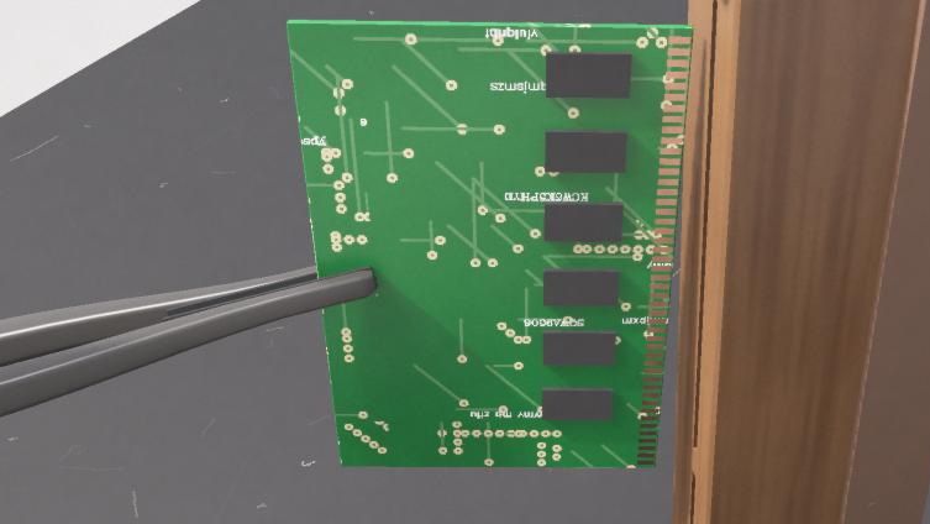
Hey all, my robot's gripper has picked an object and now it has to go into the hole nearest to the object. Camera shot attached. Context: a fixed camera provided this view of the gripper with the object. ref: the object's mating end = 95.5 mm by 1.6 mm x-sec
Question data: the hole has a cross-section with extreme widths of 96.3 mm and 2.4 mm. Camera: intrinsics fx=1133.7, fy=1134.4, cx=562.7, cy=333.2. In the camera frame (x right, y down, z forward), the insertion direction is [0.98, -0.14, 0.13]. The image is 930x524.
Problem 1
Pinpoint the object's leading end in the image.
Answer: (671, 274)
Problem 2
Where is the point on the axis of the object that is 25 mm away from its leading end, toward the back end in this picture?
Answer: (538, 273)
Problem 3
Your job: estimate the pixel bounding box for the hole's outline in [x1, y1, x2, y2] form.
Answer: [693, 6, 717, 449]
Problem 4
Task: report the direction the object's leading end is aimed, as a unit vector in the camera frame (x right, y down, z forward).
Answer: [1.00, 0.01, 0.02]
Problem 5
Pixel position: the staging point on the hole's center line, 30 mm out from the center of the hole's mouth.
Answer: (542, 277)
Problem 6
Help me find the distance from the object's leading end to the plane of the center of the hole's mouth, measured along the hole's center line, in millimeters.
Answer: 4.9
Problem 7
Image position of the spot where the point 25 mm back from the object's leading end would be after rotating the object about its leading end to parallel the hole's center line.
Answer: (540, 291)
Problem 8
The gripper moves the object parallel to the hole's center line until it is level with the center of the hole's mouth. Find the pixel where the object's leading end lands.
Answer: (697, 270)
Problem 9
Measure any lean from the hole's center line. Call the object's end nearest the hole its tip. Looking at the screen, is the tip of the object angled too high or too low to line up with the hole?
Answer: Too low
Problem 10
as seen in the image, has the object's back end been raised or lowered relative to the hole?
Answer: it's been raised.
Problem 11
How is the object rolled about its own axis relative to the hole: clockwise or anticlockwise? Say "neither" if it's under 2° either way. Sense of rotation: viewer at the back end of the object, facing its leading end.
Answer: neither
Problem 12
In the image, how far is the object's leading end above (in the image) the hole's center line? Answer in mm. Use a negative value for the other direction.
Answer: -2.5
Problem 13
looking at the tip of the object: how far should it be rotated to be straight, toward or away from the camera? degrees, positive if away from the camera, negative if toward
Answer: +6.2°
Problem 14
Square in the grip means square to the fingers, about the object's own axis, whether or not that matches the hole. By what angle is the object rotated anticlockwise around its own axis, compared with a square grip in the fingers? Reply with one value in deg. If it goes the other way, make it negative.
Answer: -8.8
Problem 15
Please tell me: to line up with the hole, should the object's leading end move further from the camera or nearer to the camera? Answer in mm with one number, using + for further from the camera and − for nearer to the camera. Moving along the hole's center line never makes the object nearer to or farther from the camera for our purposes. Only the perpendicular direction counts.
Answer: -6.2
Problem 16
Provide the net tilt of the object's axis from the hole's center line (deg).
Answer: 10.1
